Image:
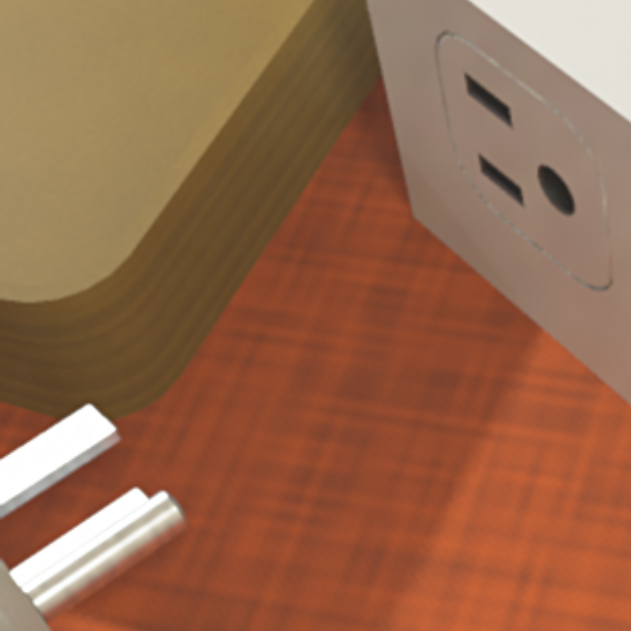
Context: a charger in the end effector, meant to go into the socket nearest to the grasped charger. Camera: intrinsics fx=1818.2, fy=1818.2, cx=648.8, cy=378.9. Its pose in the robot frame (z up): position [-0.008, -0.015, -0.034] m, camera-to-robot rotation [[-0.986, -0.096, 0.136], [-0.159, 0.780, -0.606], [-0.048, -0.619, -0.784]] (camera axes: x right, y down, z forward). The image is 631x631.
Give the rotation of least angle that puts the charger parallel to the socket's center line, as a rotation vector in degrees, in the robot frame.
[0, 0, 0]

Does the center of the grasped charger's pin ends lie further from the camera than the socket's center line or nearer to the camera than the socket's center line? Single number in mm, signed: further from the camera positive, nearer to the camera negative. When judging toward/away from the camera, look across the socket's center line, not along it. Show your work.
Tip at (152, 483), socket at (523, 163)
Gap along the axis ≈ 53.0 mm
Pushed straight in, it lands at (534, 228)
Its miss has a component of 25.4 px further from the camera
Scale that way ≈ 3.35 px/mm
Offset = 25.4 / 3.35 = 7.6 mm
Answer: 7.6

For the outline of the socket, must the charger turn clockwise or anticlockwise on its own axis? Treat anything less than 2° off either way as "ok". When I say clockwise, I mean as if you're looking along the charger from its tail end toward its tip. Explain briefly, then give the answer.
Across its tip, its midline runs from (125, 435) to (178, 529)
Matched to the socket, that would run from (134, 444) to (169, 520)
So it's rolled about 15° anticlockwise
Answer: clockwise

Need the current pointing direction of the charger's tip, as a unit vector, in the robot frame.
[-0.63, -0.78, 0.00]

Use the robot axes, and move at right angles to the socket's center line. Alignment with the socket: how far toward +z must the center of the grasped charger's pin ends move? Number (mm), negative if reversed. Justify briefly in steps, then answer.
Move toward the bottom of the picture ≈ -6.9 mm, along [-0.60, 0.49, -0.63]
Move further from the camera ≈ -7.6 mm, along [0.49, -0.40, -0.77]
z: -6.9 × -0.63 + -7.6 × -0.77 = 10.2 mm
Answer: 10.2
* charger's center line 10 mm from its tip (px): (71, 537)
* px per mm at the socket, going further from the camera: 3.5
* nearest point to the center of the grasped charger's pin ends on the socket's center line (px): (123, 422)
